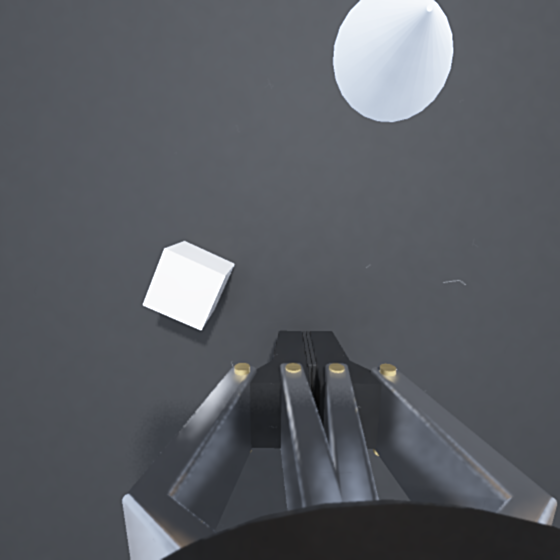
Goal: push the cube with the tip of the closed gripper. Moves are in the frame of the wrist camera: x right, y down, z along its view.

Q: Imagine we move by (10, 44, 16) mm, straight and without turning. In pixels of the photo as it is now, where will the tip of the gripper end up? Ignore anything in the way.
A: (324, 442)

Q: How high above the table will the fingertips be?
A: 6 mm

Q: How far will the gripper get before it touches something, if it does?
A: All the way

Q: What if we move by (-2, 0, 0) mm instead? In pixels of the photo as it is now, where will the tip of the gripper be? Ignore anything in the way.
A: (299, 355)

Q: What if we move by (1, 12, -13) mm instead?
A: (310, 395)

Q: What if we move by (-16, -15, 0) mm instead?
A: (265, 319)
